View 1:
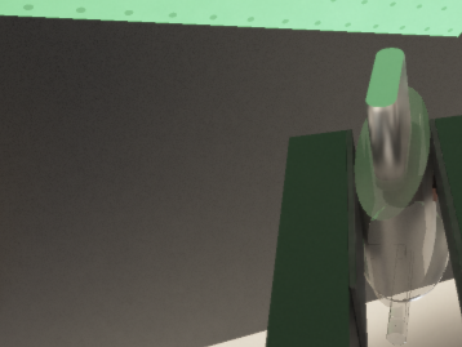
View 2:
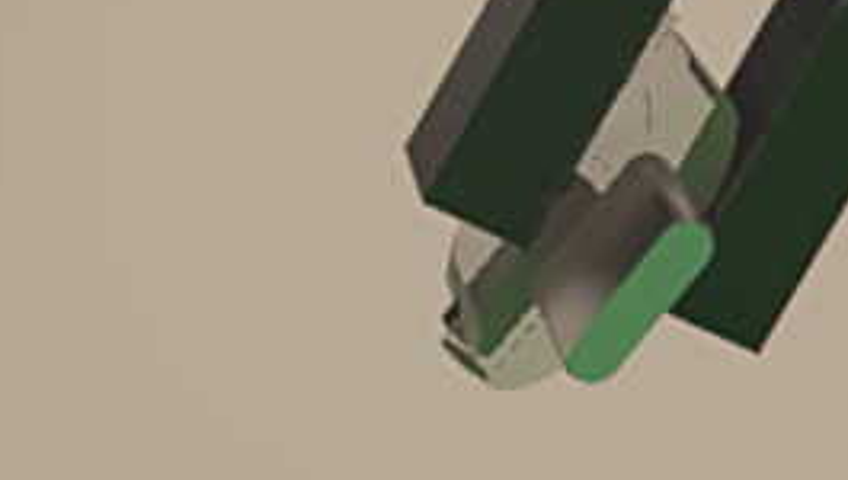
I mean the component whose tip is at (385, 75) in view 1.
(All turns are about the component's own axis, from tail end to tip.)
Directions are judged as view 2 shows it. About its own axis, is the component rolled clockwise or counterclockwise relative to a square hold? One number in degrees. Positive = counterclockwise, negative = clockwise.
-11

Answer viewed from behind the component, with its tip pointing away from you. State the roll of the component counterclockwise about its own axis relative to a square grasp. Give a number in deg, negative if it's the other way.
11

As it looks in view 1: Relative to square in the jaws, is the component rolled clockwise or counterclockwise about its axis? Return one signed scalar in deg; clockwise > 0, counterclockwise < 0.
11
